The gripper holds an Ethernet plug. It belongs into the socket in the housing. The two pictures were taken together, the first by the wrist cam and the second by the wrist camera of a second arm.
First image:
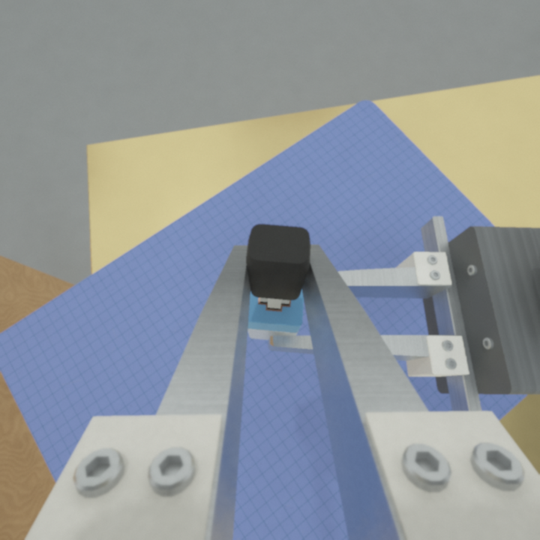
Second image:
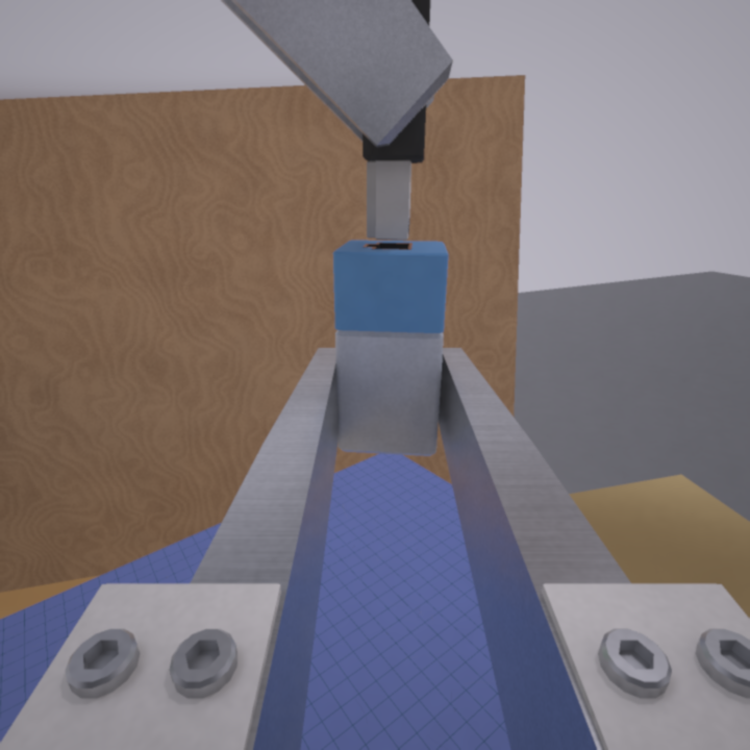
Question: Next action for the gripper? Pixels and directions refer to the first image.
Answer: It's lined up and straight, so push it straight in.
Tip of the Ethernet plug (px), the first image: (275, 294)
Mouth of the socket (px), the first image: (275, 296)
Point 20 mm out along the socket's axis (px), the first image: (276, 280)
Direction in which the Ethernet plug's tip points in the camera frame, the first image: [-0.01, 0.34, 0.94]
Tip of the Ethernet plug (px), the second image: (393, 237)
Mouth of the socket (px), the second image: (393, 246)
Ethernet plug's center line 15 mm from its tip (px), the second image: (394, 161)
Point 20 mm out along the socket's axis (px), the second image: (395, 144)
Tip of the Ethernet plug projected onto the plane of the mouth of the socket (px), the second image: (393, 246)
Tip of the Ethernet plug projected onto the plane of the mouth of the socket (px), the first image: (275, 296)
